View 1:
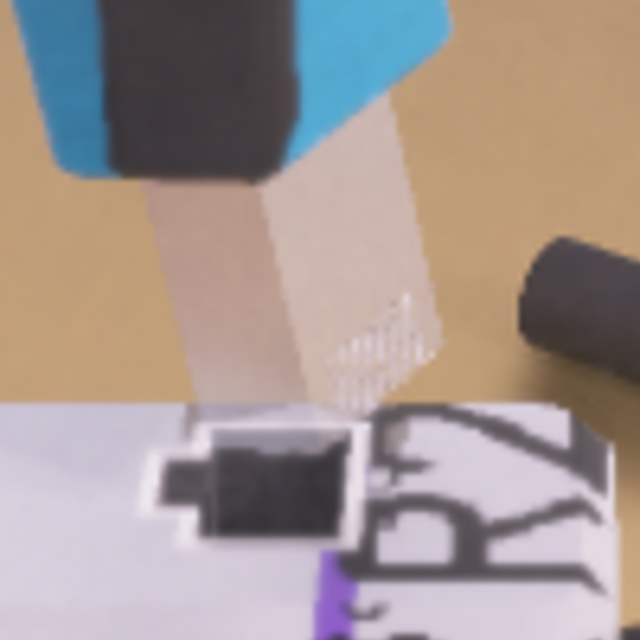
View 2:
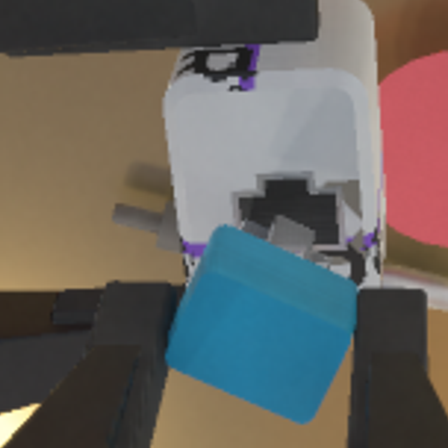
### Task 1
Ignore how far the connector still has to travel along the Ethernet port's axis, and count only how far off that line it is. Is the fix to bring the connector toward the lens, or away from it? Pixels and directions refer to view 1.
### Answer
Away from the lens, 1.5 mm.

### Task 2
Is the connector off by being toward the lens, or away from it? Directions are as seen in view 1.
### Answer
Toward the lens, 1.5 mm.

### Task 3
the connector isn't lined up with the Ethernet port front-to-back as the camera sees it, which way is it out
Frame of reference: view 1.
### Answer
forward, toward the camera

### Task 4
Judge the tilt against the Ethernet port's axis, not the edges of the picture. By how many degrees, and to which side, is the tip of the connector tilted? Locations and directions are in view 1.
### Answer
11° to the right

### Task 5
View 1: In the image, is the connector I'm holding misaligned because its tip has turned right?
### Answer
Yes

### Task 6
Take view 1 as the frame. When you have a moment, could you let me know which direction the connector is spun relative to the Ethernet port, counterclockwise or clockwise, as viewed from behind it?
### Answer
Clockwise

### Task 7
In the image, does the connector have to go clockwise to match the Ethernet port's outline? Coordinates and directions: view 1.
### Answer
No.

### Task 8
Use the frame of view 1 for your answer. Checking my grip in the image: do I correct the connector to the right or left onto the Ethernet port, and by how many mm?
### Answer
Left, 2.7 mm

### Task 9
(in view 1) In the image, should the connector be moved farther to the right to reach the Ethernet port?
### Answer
No
